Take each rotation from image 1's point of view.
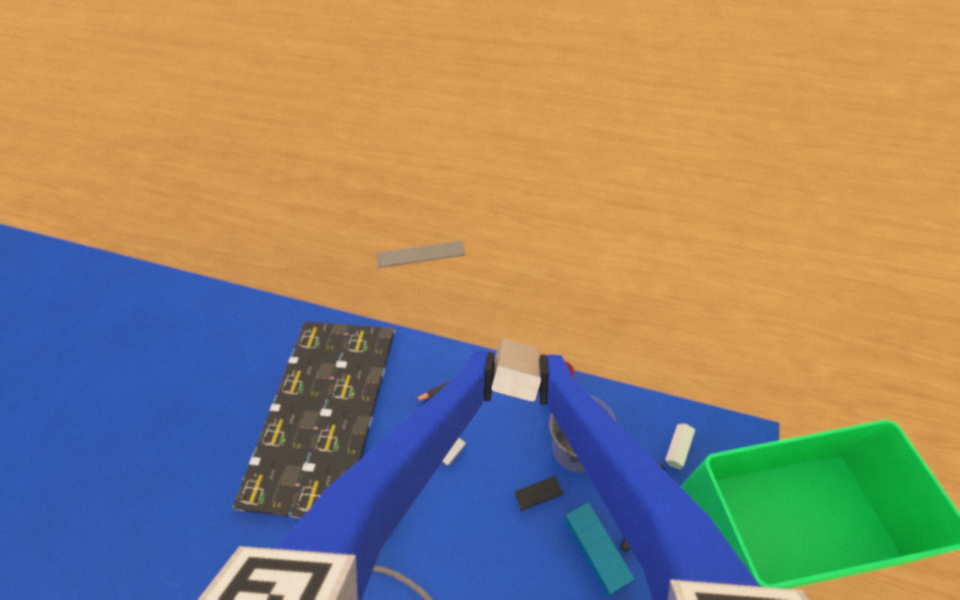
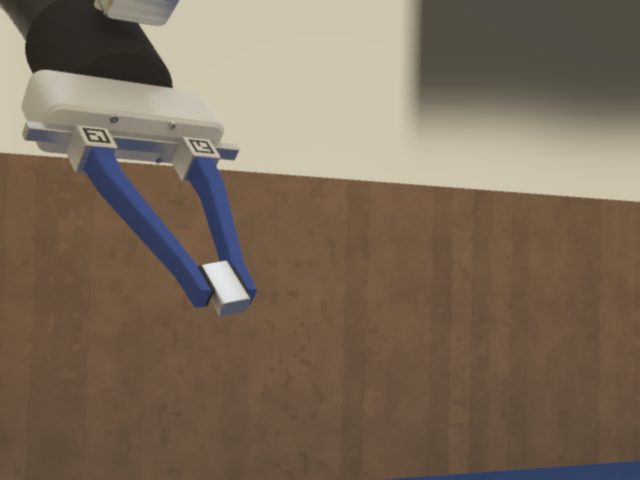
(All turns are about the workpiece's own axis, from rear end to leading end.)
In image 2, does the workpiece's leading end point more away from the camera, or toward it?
toward
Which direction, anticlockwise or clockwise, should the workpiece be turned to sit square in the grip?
anticlockwise
